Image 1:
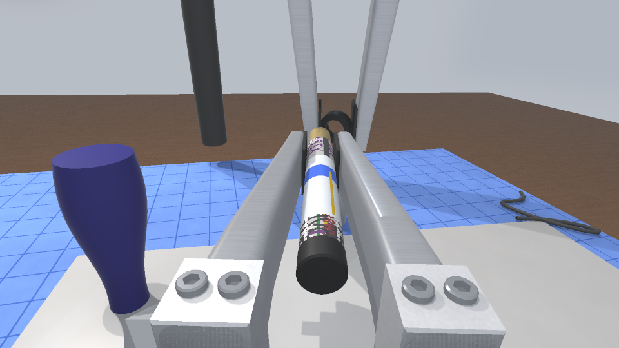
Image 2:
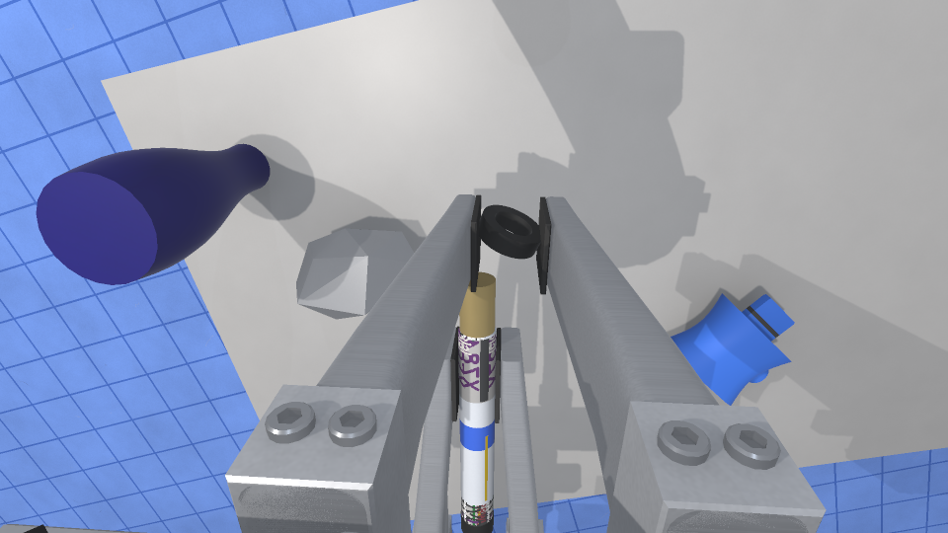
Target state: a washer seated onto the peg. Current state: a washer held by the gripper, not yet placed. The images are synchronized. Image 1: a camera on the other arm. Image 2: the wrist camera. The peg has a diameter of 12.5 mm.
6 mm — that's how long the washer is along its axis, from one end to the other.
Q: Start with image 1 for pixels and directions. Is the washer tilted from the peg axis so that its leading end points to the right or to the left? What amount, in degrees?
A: Left, 23 deg
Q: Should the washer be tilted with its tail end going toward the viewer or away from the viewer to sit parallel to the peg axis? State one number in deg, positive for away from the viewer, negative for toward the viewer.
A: 8
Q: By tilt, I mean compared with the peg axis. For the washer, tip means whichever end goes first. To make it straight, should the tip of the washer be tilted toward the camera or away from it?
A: The tip should be tilted 8° toward the camera.
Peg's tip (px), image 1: (319, 137)
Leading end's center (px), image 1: (334, 129)
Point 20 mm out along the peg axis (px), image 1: (319, 127)
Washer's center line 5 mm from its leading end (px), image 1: (336, 126)
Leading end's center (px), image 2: (505, 239)
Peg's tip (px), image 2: (477, 279)
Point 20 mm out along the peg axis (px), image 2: (477, 223)
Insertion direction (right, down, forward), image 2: [0.00, 0.92, 0.39]
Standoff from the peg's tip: 14.7 mm
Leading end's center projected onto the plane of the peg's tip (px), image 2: (504, 280)
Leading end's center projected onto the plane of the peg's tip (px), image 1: (335, 136)
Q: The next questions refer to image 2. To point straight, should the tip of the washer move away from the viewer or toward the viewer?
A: toward
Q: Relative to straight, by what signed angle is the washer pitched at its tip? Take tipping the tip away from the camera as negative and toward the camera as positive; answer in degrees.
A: -11°
